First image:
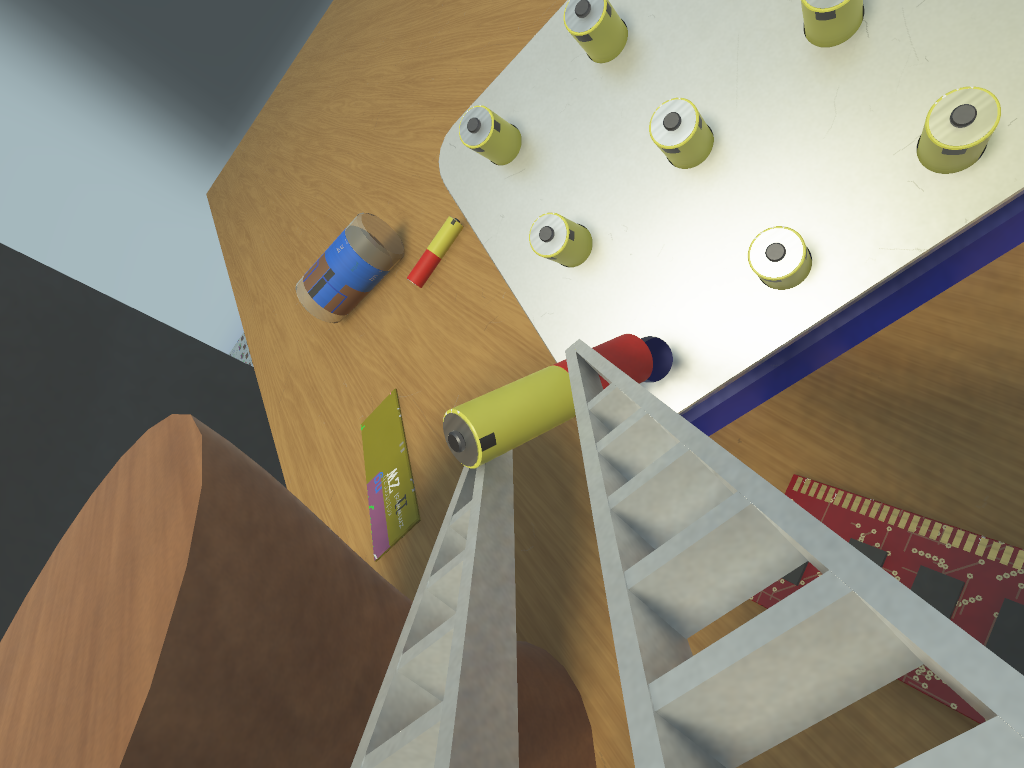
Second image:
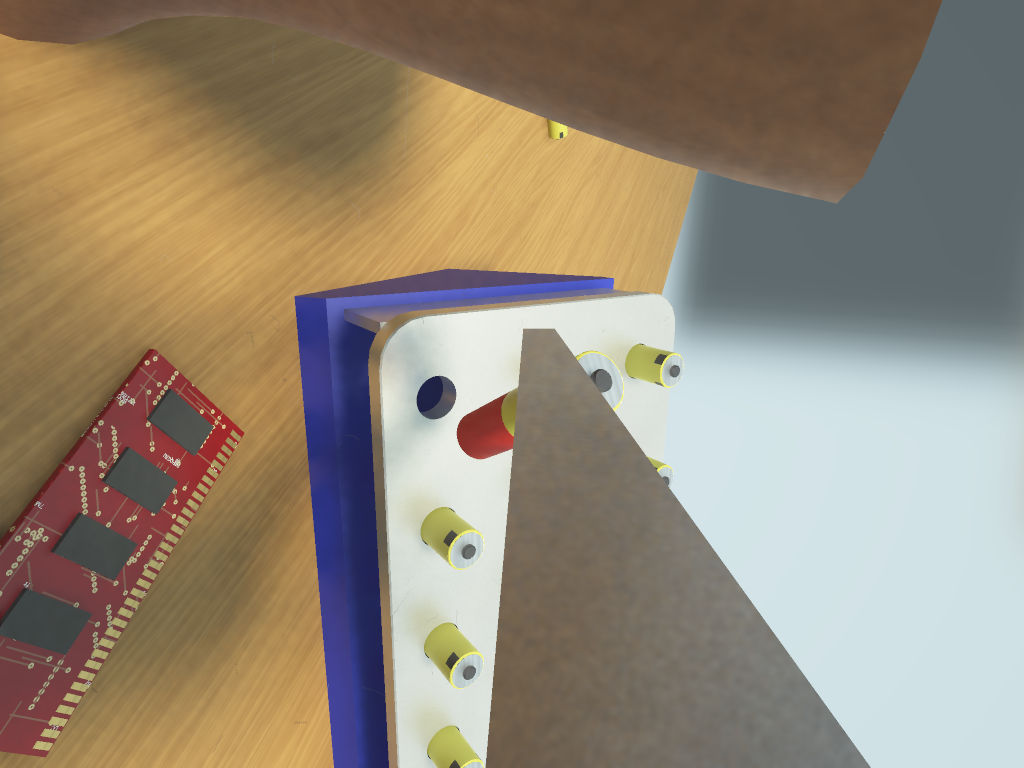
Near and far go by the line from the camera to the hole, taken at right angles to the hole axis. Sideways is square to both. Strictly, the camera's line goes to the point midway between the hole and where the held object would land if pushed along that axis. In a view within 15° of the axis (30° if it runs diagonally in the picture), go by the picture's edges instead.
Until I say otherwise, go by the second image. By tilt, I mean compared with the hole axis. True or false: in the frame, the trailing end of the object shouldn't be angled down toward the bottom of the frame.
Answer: False
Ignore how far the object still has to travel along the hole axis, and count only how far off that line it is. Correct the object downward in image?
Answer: No
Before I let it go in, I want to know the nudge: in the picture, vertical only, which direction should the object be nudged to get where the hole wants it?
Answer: Up
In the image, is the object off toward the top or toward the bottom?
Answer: Bottom
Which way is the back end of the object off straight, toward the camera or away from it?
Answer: Toward the camera, by 20°.
